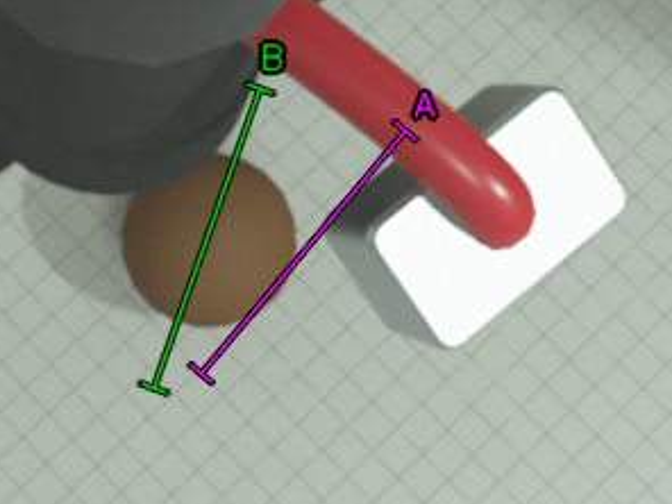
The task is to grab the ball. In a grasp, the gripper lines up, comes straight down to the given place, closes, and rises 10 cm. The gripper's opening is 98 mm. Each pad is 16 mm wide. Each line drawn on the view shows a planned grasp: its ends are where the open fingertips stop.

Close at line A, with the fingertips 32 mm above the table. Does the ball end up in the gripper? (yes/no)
no
